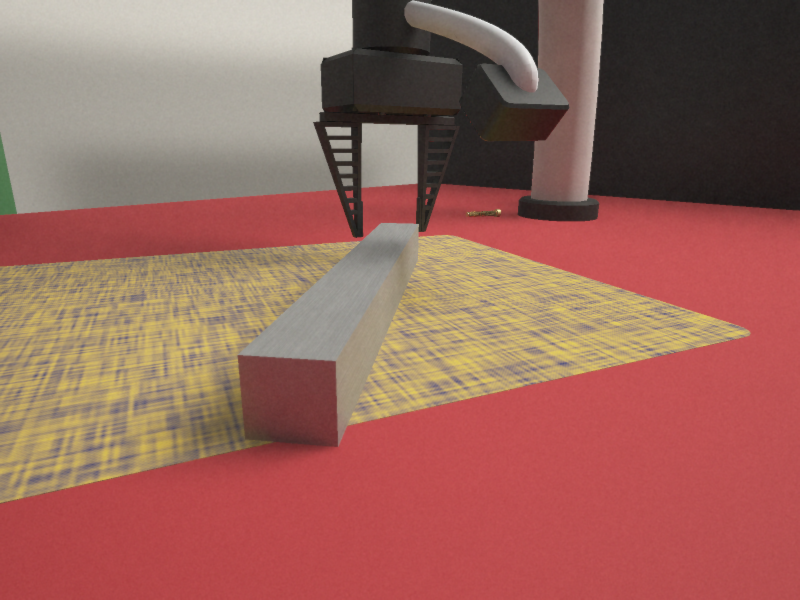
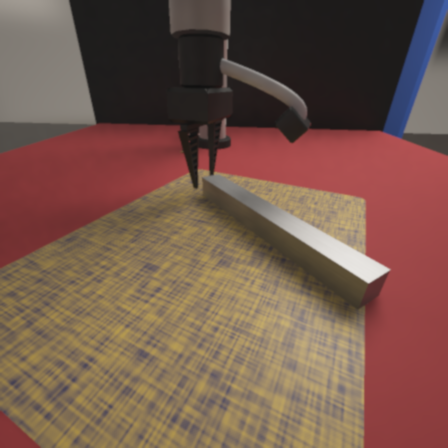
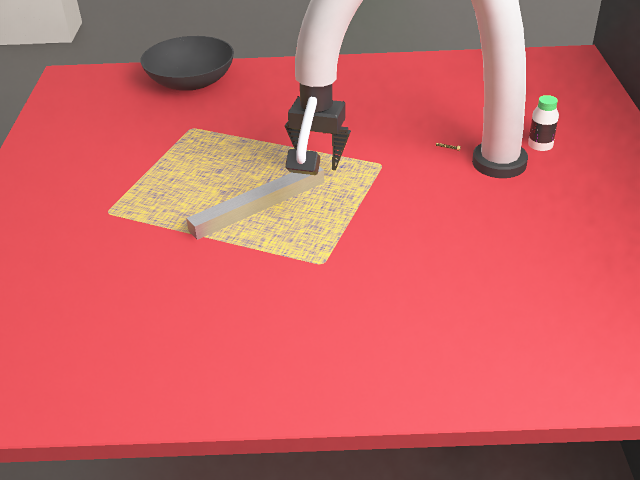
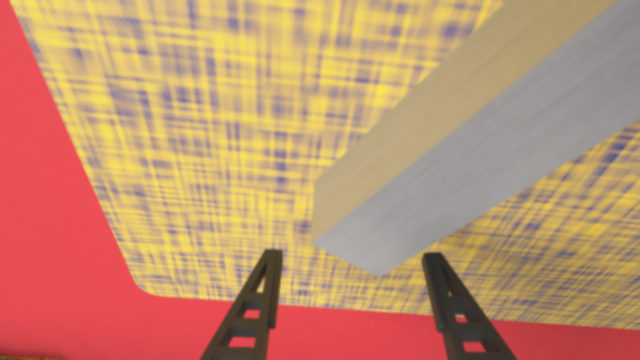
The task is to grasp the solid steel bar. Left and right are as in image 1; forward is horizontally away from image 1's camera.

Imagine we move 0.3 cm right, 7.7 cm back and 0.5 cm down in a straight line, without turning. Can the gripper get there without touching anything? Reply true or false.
false
